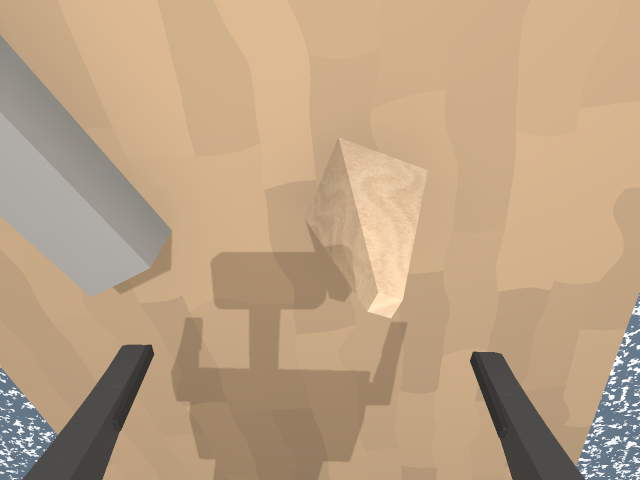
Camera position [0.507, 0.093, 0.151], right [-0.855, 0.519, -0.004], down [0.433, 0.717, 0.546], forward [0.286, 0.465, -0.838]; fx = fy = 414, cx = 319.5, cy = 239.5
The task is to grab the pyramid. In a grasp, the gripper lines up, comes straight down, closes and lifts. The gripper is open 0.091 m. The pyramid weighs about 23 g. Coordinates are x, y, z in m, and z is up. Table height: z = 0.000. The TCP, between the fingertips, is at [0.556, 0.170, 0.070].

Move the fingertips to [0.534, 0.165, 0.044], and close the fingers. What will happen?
It's held firmly, and lifts cleanly.

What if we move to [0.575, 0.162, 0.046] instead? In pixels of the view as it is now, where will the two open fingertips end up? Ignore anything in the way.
[120, 299] and [388, 305]

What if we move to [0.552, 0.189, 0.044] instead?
[225, 320] and [480, 325]
